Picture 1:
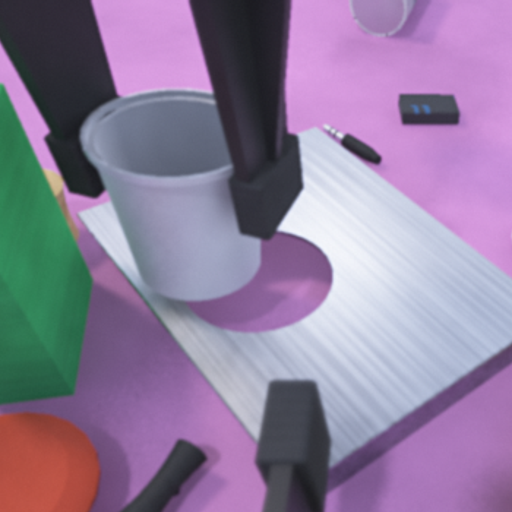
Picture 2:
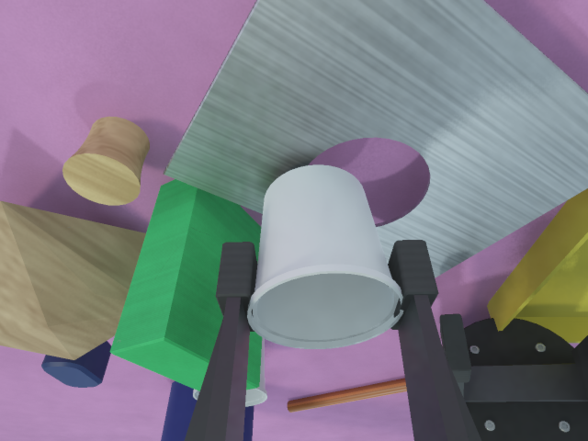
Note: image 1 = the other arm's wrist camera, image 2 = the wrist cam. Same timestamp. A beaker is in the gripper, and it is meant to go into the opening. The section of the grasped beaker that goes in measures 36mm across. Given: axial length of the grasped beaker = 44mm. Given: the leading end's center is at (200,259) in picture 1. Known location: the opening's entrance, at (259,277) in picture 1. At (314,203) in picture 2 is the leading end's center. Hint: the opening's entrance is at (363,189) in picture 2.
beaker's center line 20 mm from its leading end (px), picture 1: (190,206)
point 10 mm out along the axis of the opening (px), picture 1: (255,253)
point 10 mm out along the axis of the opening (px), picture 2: (367,210)
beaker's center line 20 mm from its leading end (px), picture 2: (319,248)
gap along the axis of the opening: 4.3 mm
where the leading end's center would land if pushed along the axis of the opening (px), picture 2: (314,194)
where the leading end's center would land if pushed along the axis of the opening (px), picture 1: (203,269)
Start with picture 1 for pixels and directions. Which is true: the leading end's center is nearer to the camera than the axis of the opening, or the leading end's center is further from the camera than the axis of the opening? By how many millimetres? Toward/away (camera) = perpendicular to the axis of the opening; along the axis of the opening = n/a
7.8 mm further
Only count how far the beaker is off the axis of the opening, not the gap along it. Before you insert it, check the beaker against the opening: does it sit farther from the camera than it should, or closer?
Farther
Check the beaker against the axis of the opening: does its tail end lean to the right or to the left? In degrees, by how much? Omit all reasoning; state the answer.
3° right
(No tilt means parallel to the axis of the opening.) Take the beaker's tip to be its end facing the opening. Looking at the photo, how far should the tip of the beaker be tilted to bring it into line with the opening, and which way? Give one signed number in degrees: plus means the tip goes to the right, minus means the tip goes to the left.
3°
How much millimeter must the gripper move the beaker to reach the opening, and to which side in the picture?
16.0 mm to the right
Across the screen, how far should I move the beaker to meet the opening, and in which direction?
16.0 mm to the right
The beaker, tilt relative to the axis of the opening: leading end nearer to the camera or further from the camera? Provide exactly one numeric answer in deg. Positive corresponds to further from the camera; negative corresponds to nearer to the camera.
0
